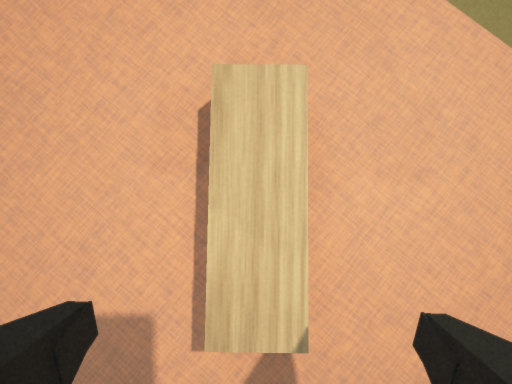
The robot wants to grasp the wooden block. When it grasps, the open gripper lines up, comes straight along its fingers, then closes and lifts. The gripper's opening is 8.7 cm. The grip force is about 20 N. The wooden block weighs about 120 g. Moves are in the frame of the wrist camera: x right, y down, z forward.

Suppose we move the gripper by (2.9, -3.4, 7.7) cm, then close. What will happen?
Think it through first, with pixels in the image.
Open fingertips: (228, 192) and (393, 197)
Their height above the table: 1.3 cm
Way in: a finger hits the wooden block at (221, 221).
Answer: A finger hits the wooden block on the way in.
